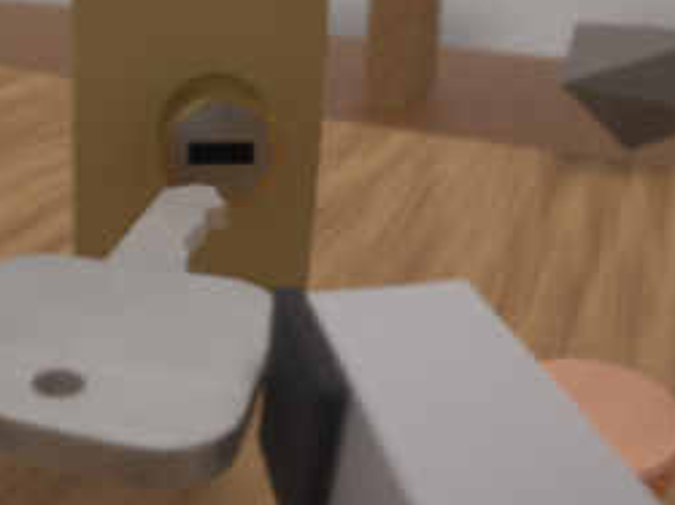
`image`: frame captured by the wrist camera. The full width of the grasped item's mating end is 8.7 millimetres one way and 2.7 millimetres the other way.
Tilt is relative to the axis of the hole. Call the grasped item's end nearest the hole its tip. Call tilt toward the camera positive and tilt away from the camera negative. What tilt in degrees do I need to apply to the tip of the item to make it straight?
+4.6°

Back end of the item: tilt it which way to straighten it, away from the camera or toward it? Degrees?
Away from the camera, 4.6°

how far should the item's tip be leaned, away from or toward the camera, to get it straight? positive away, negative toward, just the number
-4.6°

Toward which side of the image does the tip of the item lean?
Right

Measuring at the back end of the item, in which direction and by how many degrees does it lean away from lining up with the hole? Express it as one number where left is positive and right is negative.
+15.3°

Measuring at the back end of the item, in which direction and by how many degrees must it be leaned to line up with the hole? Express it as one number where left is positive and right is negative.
-15.3°

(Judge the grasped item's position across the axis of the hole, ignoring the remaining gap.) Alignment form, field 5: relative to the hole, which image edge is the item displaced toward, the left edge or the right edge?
Left edge
